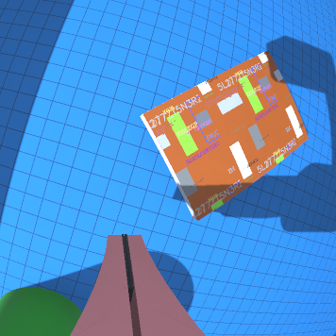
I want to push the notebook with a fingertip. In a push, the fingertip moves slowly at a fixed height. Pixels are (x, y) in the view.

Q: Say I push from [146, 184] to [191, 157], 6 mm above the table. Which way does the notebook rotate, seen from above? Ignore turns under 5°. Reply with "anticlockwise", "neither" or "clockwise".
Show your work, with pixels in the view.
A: In the view, it goes mostly right.
The center of mass is at [238, 126].
The push's line passes through the center of mass.
Pushing right, through the center of mass, slides it with almost no turn.
Answer: neither
